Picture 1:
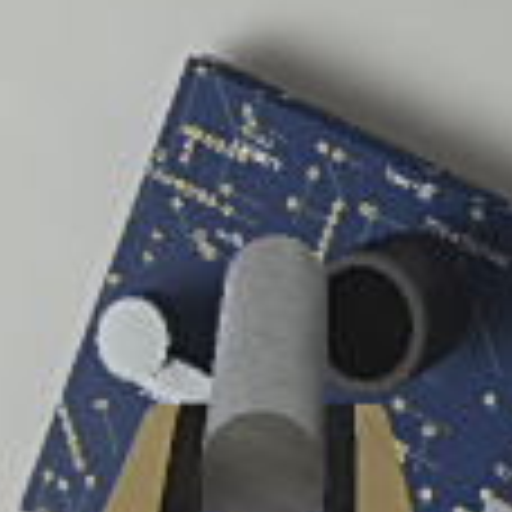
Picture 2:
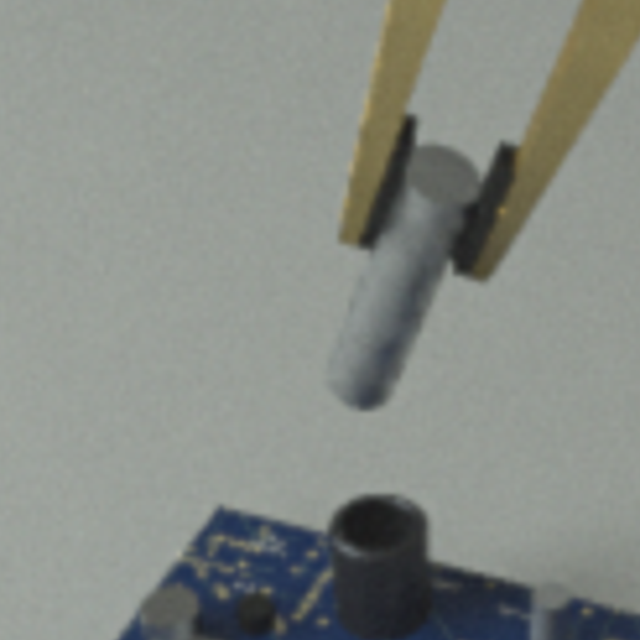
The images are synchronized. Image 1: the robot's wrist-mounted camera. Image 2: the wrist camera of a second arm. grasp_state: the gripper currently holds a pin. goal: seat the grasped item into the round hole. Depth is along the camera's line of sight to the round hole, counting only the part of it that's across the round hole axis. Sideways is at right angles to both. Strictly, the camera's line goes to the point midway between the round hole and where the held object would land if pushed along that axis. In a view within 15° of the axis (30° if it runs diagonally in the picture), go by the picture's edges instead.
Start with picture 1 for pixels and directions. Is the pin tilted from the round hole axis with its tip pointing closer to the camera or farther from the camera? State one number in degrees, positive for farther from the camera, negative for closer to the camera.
12
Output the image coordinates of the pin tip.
(276, 286)
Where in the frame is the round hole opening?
(361, 323)
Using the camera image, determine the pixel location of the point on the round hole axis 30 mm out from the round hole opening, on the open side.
(238, 385)
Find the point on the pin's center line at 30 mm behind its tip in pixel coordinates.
(263, 454)
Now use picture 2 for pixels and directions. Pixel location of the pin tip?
(359, 381)
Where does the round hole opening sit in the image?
(378, 523)
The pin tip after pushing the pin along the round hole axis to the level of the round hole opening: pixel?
(366, 495)
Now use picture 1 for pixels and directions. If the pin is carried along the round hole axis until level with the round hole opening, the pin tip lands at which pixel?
(343, 259)
